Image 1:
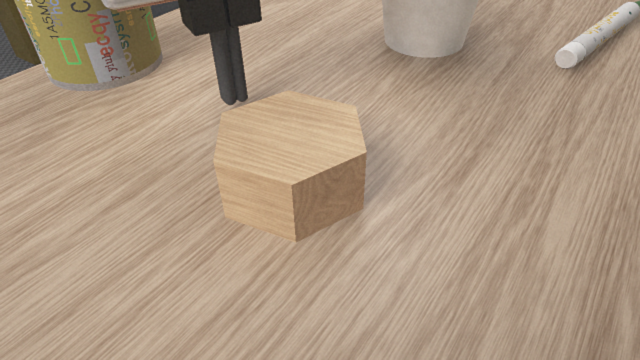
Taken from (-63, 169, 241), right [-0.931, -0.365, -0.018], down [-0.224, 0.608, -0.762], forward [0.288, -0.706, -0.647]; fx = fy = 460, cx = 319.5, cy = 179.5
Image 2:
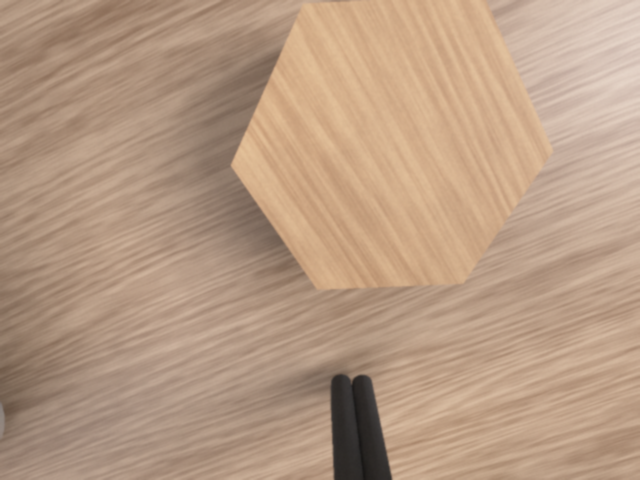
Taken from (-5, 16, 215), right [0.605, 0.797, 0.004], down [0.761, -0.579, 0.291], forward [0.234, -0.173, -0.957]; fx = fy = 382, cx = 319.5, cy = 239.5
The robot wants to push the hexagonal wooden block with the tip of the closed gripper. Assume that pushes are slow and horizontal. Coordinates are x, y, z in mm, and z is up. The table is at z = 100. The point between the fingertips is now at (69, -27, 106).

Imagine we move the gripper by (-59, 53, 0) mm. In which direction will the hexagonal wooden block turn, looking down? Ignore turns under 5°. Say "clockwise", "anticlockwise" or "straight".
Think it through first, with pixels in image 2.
The push goes from (350, 388) to (378, 147).
In image 2, it goes mostly up.
The center of mass is at (380, 152). Projected to the push's height, it's at (375, 150).
The push's line passes through the center of mass.
Pushing up, through the center of mass, slides it with almost no turn.
Answer: straight

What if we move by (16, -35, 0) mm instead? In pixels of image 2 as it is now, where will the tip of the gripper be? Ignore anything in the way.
(298, 467)
